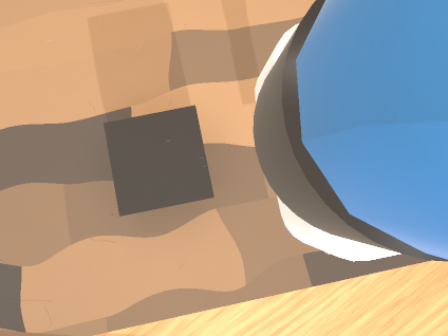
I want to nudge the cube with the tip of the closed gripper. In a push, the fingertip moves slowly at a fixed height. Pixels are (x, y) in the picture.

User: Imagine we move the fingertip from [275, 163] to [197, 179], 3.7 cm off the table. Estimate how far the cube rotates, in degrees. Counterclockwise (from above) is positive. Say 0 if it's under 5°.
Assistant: -8

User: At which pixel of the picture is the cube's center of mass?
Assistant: [161, 163]

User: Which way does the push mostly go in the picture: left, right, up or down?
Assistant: left
